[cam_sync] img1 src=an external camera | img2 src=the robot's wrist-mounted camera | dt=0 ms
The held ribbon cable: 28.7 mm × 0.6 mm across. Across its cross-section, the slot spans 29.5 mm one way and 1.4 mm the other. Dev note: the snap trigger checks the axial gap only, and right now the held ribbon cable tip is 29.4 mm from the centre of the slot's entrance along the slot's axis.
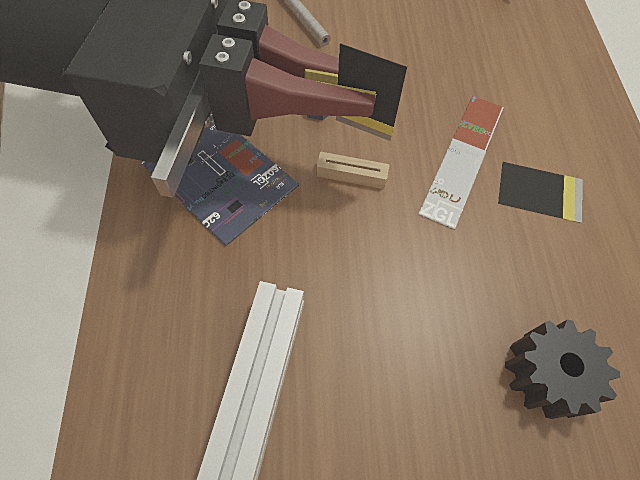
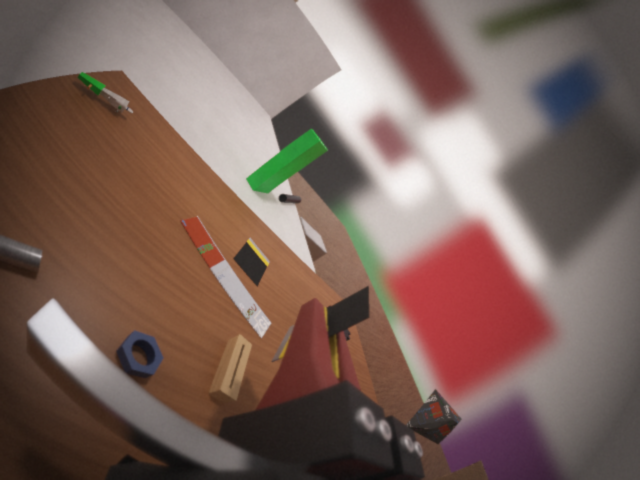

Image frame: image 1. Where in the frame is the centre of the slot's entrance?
[353, 165]
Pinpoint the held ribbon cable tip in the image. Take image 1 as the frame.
[362, 130]
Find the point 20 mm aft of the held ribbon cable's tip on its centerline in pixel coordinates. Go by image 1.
[367, 100]
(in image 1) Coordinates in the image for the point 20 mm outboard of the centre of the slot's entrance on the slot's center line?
[356, 141]
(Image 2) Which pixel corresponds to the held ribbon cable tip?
[281, 342]
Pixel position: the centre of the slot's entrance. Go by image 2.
[237, 365]
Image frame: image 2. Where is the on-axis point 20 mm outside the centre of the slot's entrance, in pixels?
[265, 352]
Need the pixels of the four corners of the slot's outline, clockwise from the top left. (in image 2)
[243, 344], [244, 345], [231, 389], [229, 387]
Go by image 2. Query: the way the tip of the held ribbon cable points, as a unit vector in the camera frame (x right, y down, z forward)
[-0.82, 0.52, 0.25]
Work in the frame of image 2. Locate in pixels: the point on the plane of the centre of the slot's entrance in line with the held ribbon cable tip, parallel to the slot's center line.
[238, 362]
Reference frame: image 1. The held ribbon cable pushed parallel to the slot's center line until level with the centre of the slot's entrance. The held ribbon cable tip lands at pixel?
[356, 166]
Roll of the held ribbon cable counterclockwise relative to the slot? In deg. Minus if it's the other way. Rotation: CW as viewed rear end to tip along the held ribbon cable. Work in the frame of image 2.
-15
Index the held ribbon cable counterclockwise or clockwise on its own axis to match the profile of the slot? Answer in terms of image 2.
counterclockwise
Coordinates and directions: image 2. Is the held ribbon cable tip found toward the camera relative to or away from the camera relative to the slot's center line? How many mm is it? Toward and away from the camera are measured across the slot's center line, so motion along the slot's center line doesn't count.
1.8 mm away
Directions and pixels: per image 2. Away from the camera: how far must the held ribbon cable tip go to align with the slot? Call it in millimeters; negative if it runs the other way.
-1.8
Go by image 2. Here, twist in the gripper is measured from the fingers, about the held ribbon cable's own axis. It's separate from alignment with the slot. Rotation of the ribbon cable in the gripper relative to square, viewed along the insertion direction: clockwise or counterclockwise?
Clockwise
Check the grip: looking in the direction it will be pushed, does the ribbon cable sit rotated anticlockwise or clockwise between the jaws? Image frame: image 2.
It sits rotated clockwise between the jaws.
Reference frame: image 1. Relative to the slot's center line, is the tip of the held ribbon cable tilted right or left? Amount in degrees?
1° right
